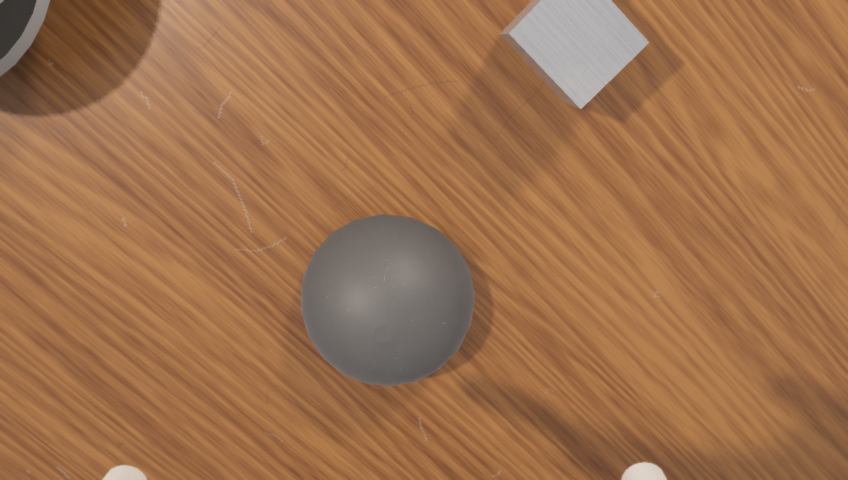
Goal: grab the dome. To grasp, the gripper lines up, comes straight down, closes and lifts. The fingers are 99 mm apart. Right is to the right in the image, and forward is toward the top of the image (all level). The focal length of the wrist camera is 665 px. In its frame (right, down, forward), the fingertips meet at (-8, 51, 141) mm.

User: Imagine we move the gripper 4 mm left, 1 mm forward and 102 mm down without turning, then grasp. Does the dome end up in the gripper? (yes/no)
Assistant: yes
